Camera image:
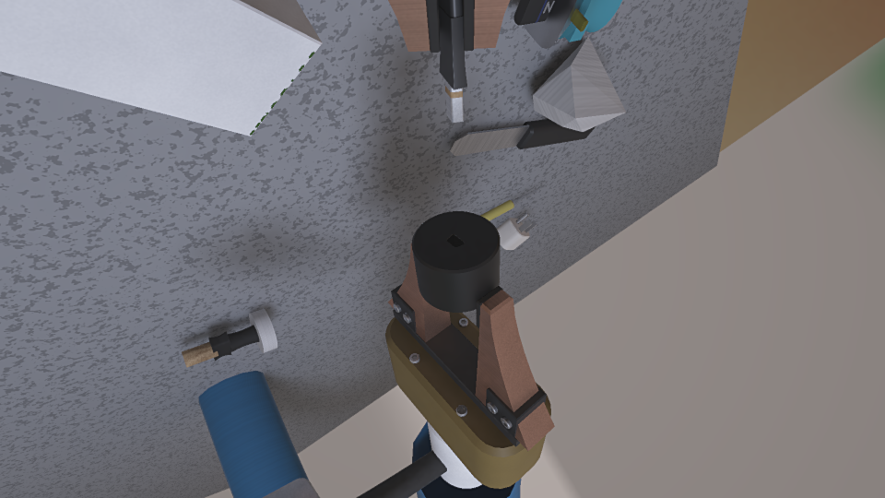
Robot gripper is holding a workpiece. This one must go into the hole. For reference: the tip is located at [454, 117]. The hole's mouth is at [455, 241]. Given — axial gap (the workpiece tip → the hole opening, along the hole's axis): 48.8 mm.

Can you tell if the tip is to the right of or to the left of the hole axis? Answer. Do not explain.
Right
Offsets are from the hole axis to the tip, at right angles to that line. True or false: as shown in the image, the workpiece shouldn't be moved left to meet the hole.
False
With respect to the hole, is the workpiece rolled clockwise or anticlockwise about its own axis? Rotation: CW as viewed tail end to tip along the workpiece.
Clockwise
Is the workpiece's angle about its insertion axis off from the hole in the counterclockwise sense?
No.
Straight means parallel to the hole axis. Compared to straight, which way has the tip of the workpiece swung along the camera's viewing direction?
Away from the camera
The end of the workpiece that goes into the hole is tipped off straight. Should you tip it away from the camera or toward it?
toward
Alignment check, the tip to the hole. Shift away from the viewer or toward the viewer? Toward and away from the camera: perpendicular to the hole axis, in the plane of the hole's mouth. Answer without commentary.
Away
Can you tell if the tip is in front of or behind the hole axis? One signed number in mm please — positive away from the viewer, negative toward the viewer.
-3
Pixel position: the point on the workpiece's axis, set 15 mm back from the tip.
[452, 64]
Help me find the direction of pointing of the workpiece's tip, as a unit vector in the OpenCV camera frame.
[0.05, 0.68, 0.73]
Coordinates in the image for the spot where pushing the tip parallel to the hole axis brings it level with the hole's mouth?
[462, 246]
